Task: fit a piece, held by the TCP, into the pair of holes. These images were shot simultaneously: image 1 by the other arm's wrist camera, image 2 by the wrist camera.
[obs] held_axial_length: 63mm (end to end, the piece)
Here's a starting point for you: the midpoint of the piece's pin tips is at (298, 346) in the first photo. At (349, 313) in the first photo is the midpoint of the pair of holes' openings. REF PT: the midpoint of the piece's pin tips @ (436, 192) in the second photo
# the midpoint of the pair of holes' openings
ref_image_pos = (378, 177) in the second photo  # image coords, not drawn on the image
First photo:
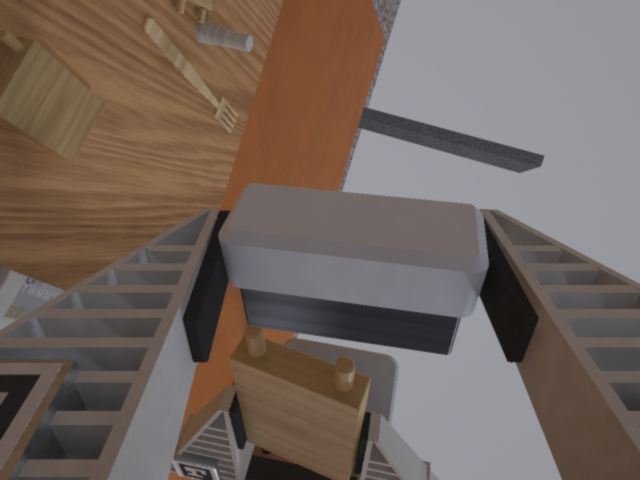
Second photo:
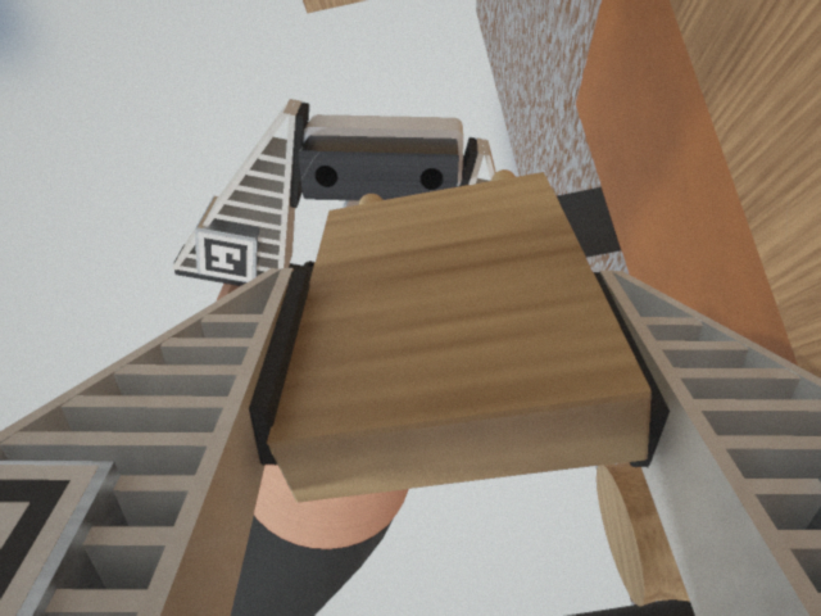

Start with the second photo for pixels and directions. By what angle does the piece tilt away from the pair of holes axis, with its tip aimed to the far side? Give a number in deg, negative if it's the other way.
1
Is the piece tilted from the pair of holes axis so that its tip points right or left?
left
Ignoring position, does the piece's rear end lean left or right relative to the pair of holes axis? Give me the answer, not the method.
right
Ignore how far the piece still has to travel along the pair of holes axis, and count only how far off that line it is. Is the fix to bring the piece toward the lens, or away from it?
Away from the lens, 10.8 mm.
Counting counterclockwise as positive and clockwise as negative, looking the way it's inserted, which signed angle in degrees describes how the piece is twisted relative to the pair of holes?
11°
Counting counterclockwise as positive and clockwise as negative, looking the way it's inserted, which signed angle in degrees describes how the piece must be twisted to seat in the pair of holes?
-11°
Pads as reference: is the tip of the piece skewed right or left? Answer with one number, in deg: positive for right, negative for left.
0
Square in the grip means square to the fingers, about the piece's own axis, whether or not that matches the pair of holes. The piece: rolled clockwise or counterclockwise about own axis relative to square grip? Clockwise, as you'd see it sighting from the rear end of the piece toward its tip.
counterclockwise
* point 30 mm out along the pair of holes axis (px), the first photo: (347, 393)
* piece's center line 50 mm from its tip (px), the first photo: (300, 433)
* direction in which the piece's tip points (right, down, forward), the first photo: [0.02, -0.73, -0.68]
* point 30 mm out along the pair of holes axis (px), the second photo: (365, 238)
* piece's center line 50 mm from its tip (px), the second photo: (451, 366)
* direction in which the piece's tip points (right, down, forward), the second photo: [0.00, -0.57, 0.82]
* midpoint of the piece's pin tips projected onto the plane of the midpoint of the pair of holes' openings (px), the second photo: (437, 141)
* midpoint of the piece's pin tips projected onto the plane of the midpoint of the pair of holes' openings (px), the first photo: (291, 270)
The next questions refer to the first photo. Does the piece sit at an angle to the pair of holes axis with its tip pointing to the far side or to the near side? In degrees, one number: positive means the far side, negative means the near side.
-1
